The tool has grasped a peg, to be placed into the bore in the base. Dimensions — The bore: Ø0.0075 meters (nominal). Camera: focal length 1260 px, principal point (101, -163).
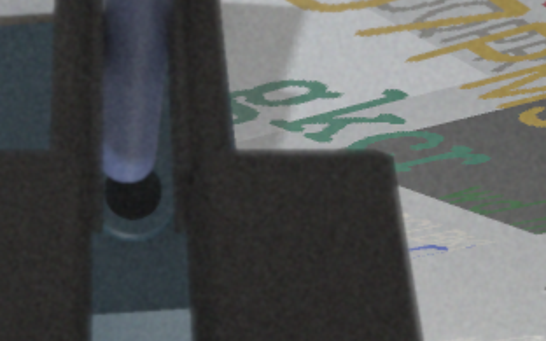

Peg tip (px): (127, 155)
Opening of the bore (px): (133, 190)
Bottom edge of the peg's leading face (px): (127, 182)
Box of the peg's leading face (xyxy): [98, 130, 155, 181]
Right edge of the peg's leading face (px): (155, 155)
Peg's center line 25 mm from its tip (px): (136, 21)
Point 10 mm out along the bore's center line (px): (132, 169)
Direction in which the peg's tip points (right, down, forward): [-0.02, 0.65, 0.76]
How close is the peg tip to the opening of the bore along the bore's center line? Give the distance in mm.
Unclear when looking along the axis: roughly 24 to 42 mm. A look from the side would settle it.
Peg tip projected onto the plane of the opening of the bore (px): (129, 234)
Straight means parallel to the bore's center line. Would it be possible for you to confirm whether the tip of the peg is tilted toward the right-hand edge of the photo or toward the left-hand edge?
It is tilted toward the left-hand edge.
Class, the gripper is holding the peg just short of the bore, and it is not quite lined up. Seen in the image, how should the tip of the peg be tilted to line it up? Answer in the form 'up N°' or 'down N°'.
up 11°
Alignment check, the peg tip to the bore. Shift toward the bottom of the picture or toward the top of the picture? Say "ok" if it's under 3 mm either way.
Up
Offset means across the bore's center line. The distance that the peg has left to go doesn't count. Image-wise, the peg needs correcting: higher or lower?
Higher
